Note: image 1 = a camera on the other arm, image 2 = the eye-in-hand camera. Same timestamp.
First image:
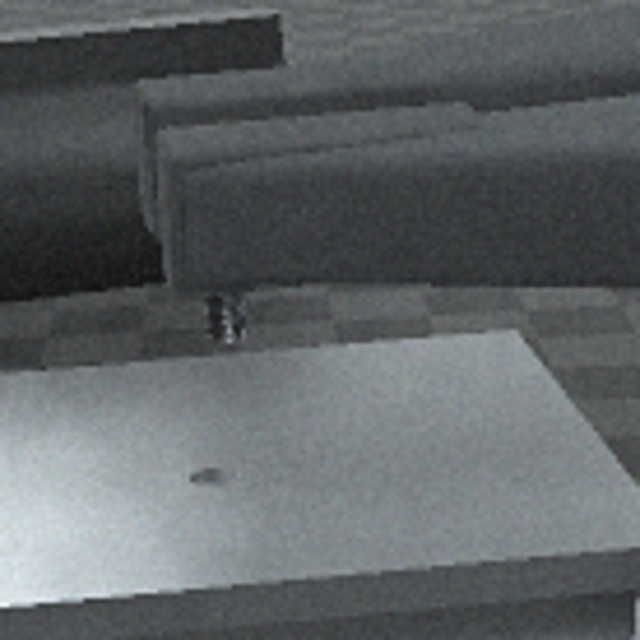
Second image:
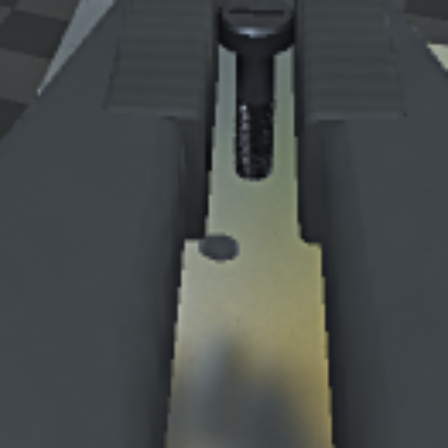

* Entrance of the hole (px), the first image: [213, 476]
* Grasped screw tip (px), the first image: [227, 335]
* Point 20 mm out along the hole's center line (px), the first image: [200, 275]
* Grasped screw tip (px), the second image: [253, 170]
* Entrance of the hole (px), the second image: [218, 247]
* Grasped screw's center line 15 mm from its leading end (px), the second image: [256, 46]
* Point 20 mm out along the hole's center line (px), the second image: [239, 101]
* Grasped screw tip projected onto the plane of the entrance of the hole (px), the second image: [239, 264]
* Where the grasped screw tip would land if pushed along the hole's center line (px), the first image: [235, 465]
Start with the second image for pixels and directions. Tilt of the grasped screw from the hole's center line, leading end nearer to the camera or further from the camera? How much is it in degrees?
0°
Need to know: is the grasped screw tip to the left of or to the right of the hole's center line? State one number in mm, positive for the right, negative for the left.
2.5
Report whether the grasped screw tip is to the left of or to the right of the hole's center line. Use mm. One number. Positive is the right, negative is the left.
2.5
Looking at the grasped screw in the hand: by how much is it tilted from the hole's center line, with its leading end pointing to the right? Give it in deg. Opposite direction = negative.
6
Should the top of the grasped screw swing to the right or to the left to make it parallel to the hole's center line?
Right
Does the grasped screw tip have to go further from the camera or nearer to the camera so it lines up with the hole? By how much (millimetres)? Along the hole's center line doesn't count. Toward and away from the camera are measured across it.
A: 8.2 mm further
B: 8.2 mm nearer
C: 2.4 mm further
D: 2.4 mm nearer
C
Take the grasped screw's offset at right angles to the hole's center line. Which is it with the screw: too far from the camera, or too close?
Too close to the camera, 2.4 mm.
